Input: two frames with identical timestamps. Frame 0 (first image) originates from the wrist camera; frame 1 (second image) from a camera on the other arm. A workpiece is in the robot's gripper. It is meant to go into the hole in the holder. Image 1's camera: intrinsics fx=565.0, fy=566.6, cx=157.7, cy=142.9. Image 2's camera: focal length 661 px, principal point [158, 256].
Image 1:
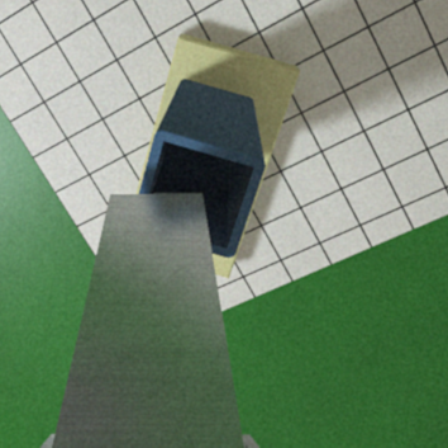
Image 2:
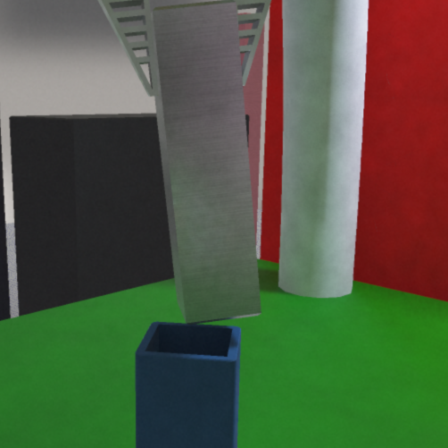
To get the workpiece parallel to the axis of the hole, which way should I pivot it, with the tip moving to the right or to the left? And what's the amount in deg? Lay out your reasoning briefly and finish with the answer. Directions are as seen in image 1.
Tip at [156, 233]
50 mm back along its center line: [153, 330]
If it were straight, that would be at [130, 325]
The difference has a component of 24.3 px to the right
At about 4.23 px/mm, that's 24.3 / 4.23 = 5.7 mm
Its rear end leans asin(5.7 / 50) = 7° that way, so its tip points to the left
Answer: Right, 7 degrees

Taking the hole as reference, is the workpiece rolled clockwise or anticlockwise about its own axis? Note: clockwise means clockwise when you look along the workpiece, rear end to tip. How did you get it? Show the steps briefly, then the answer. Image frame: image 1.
Across its tip, its midline runs from [115, 233] to [197, 233]
Matched to the hole, that would run from [116, 224] to [195, 243]
So it's rolled about 15° anticlockwise
Answer: Anticlockwise

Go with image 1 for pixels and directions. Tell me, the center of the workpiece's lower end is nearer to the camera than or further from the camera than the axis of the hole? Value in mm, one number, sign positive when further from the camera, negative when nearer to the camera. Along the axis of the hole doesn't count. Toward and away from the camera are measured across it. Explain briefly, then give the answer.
Image 1: tip at [156, 233], hole at [195, 196]
Image 2: tip at [217, 310], hole at [190, 339]
Let g be the gap along the axis, d the offset away from image 1's camera, and s the offset to the right in image 1
s ≈ -9.7 mm
In image 1 it looks 13.9 mm out along the axis: 0.37 g + 0.93 d + 0.07 s = 13.9
In image 2 it looks 11.7 mm out along the axis: 0.94 g + 0.35 d + 0.02 s = 11.7
Solving: g = 8.0 mm, d = 12.5 mm
Answer: 12.5
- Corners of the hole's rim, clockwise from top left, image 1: [163, 140], [254, 167], [226, 248], [140, 223]
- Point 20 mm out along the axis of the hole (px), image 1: [192, 221]
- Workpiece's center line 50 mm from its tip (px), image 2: [205, 184]
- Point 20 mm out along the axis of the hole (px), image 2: [191, 289]
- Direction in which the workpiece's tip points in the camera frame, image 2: [0.11, 0.97, 0.22]
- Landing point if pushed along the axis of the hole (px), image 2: [217, 329]
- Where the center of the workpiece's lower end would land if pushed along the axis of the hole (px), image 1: [159, 223]

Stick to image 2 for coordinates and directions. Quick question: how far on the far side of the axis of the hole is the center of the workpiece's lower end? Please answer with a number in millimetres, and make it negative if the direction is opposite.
12.1

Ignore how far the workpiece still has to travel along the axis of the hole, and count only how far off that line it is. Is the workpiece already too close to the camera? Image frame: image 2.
No
